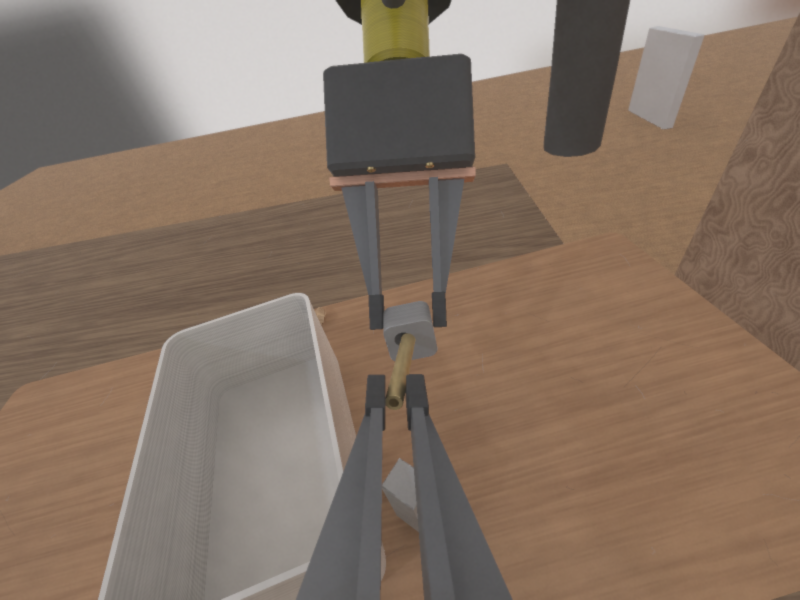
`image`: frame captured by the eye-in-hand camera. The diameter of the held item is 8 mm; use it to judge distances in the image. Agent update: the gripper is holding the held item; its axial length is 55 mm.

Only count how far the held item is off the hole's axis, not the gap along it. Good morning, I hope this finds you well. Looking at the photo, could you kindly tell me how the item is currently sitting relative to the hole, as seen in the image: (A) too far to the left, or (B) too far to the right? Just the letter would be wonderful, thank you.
B
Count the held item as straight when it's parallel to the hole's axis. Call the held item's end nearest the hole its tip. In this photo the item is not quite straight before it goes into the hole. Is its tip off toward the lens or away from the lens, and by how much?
Away from the lens, 10°
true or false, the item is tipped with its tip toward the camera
false
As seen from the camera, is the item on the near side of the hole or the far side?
near
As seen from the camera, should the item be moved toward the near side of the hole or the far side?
far
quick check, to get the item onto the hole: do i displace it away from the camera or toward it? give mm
away from the camera, 3 mm
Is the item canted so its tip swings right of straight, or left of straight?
Right
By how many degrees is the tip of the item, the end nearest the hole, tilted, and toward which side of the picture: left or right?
10° to the right
